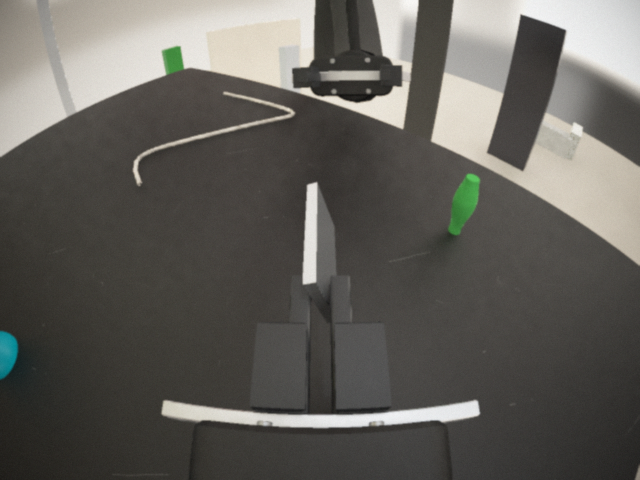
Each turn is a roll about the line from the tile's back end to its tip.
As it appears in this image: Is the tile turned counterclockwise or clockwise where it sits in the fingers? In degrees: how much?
17.2 deg counterclockwise
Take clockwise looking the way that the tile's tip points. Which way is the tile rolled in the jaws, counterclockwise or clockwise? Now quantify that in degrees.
17.2 deg counterclockwise
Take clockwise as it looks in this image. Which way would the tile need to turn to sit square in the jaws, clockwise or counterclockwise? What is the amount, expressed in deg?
17.2 deg clockwise
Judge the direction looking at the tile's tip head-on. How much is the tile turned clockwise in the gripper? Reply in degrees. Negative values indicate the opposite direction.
17.2
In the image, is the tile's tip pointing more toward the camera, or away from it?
away
